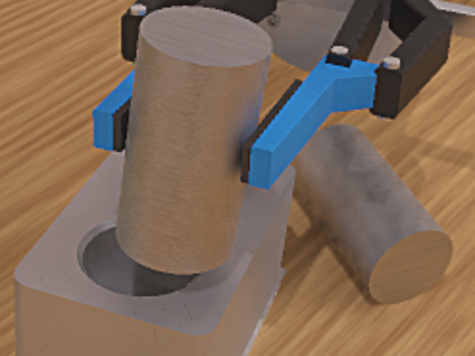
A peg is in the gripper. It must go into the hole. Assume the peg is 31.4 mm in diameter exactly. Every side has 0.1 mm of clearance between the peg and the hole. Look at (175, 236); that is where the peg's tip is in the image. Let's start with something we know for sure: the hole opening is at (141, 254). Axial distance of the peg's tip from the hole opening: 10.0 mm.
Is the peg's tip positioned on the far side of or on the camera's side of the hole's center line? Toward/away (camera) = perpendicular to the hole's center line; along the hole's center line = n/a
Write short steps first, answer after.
Leading end at (175, 236), hole at (141, 254)
Gap along the axis ≈ 10.0 mm
Pushed straight in, it lands at (172, 266)
Its miss has a component of 9.4 px towards the camera
Scale that way ≈ 2.34 px/mm
Offset = 9.4 / 2.34 = 4.0 mm
Answer: camera's side

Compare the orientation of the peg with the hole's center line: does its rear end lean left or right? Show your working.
Leading end at (175, 236)
50 mm back along its center line: (201, 69)
If it were straight, that would be at (191, 71)
The difference has a component of 10.5 px right
At about 4.21 px/mm, that's 10.5 / 4.21 = 2.5 mm
Its rear end leans asin(2.5 / 50) = 3° that way, so its leading end points left
Answer: right
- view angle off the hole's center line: 51°
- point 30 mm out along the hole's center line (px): (148, 163)
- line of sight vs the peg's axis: 54°
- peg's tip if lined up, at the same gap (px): (144, 225)
